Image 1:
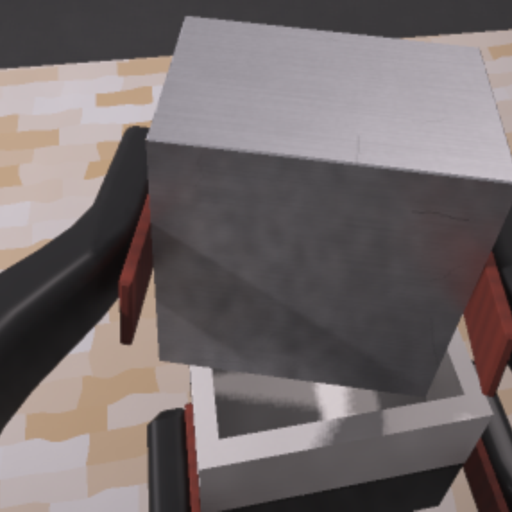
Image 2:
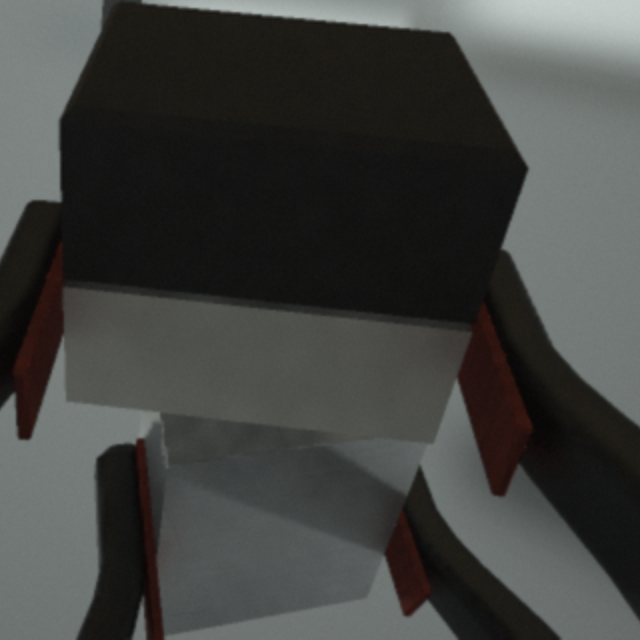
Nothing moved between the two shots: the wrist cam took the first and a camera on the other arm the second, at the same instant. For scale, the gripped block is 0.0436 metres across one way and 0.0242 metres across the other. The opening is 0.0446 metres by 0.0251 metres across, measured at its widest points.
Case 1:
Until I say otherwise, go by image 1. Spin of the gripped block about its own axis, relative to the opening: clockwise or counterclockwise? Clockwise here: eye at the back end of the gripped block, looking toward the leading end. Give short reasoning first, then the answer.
Across its leading end, its midline runs from [174, 290] to [416, 322]
Matched to the opening, that would run from [171, 323] to [409, 290]
So it's rolled about 15° clockwise
Answer: clockwise
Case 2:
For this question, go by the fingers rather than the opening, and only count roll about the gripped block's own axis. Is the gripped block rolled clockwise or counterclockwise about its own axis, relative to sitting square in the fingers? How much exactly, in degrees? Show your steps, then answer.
Across its leading end, its midline runs from [174, 290] to [416, 322]
Square in the fingers, that would run from [174, 290] to [416, 322]
So it's rolled about 0°
Answer: 0°
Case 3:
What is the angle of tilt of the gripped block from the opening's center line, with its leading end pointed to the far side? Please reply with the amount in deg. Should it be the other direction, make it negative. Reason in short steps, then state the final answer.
Leading end at [294, 306]
50 mm back along its center line: [327, 107]
If it were straight, that would be at [320, 112]
The difference has a component of 6.4 px to the far side
At about 5.49 px/mm, that's 6.4 / 5.49 = 1.2 mm
Its back end leans asin(1.2 / 50) = 1° that way, so its leading end points to the near side
Answer: -1
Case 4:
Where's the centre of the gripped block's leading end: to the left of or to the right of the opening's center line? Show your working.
Leading end at [294, 306], opening at [327, 341]
Gap along the axis ≈ 12.3 mm
Pushed straight in, it lands at [289, 339]
Its miss has a component of 37.5 px left
Scale that way ≈ 5.36 px/mm
Offset = 37.5 / 5.36 = 7.0 mm
Answer: left
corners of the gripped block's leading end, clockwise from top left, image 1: [187, 231], [409, 259], [425, 398], [159, 361]
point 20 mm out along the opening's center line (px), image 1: [339, 284]
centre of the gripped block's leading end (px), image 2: [283, 378]
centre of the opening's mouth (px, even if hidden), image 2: [249, 328]
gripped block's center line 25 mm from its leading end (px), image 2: [263, 466]
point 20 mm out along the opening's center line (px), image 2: [237, 409]
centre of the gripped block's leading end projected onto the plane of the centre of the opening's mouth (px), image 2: [292, 327]
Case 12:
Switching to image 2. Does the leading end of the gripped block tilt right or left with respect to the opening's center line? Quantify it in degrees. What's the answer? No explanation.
1° right
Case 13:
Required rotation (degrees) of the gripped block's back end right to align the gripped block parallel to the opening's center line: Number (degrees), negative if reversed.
1
